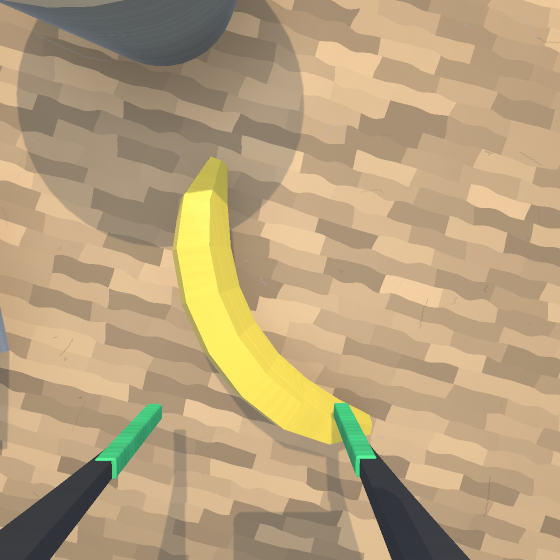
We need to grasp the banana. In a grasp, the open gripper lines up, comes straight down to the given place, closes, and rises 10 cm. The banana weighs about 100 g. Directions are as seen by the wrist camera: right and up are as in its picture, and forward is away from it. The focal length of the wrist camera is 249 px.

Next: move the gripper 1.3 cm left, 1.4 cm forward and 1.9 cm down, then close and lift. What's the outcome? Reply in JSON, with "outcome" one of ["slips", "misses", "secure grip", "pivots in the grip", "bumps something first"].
{"outcome": "bumps something first"}

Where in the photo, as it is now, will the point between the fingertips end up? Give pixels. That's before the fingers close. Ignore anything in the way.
(228, 432)

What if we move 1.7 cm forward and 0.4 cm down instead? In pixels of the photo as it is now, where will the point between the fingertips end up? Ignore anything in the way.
(251, 402)

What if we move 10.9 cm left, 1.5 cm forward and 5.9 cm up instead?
(54, 290)
